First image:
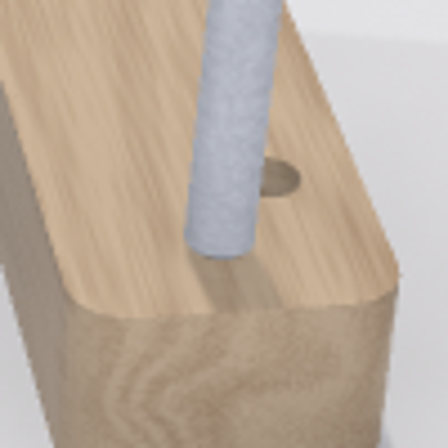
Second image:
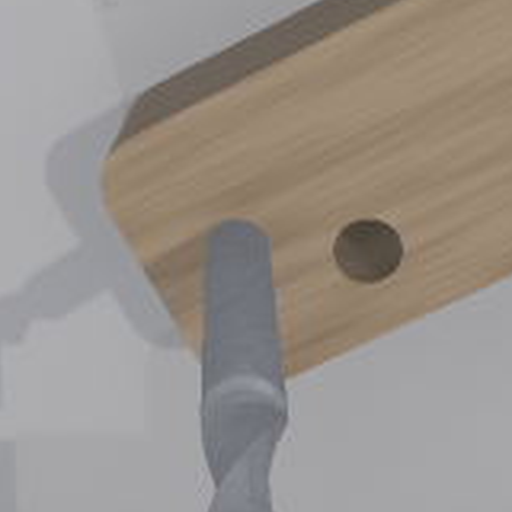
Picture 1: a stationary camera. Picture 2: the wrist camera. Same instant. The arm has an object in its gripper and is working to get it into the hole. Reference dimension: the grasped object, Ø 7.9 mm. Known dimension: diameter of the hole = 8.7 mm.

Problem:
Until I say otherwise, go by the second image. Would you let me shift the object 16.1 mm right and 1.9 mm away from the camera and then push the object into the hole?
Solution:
No. Swing the object's back end 3° left, pivoting on its leading end. Then make that move, and push it straight in.
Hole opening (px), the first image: [263, 177]
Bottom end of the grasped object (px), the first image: [218, 244]
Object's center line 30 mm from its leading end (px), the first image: [244, 4]
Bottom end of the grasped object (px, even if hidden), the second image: [236, 246]
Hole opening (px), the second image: [367, 251]
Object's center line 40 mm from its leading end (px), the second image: [245, 442]
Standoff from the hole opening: 0.7 mm
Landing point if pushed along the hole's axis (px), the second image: [237, 244]
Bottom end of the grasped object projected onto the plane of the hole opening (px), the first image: [217, 249]
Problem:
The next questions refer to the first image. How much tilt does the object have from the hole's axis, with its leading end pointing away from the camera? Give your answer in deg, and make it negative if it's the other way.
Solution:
-3
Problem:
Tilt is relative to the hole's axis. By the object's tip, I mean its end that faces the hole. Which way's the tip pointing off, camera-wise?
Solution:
Toward the camera.
